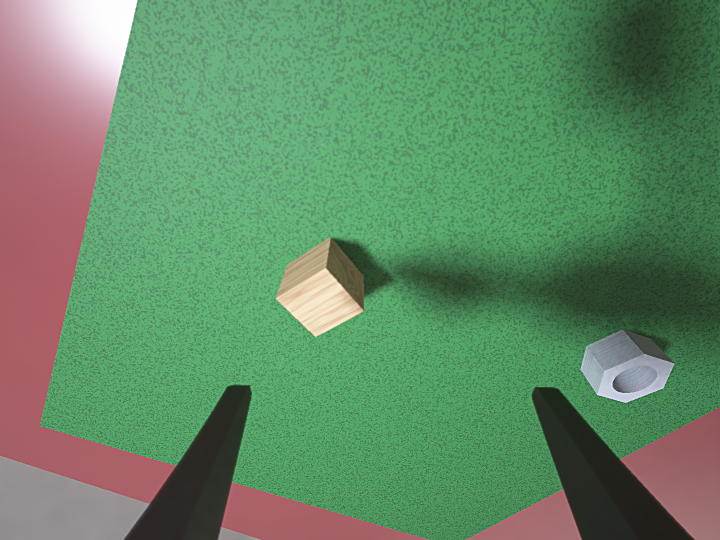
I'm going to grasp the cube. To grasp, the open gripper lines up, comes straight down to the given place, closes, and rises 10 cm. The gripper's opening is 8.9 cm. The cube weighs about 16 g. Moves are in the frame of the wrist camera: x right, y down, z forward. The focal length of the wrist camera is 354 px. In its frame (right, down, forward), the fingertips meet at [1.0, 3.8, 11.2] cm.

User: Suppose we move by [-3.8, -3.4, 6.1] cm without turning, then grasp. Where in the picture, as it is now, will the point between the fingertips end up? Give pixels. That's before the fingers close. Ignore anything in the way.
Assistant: [303, 277]

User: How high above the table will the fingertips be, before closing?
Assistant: 2.1 cm

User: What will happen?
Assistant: It slips out as the fingers close.
